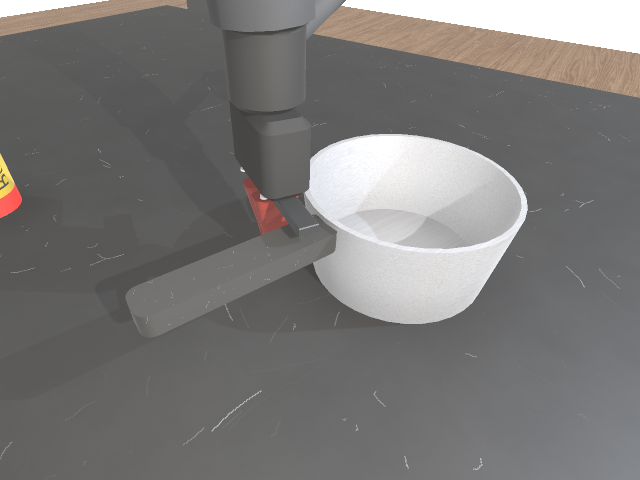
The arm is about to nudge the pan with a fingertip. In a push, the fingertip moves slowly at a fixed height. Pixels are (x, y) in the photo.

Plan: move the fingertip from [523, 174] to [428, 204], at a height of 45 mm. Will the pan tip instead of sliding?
No.
